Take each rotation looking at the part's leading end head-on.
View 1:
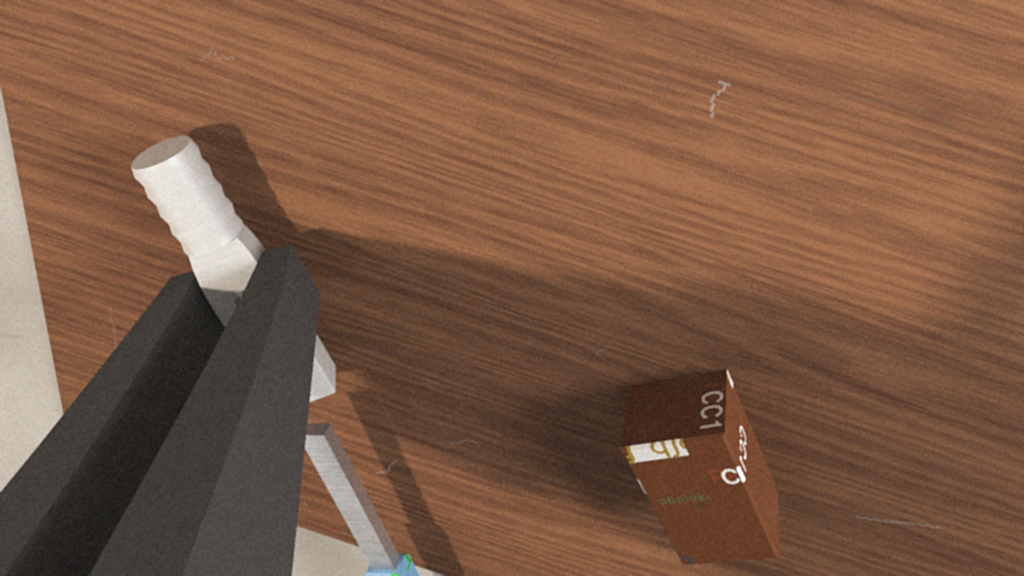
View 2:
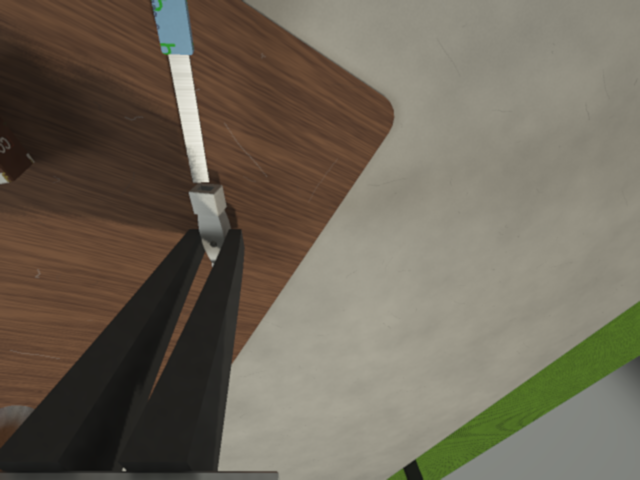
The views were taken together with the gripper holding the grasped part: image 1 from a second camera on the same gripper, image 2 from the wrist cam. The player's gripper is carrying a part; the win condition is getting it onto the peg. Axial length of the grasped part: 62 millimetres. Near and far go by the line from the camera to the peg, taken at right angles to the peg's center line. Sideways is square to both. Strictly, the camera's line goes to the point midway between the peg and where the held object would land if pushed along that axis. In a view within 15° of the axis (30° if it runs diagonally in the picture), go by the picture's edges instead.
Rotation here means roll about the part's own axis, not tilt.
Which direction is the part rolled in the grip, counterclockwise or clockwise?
clockwise
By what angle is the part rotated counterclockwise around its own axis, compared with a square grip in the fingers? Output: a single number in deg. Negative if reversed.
-11
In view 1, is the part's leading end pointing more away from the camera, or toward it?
away
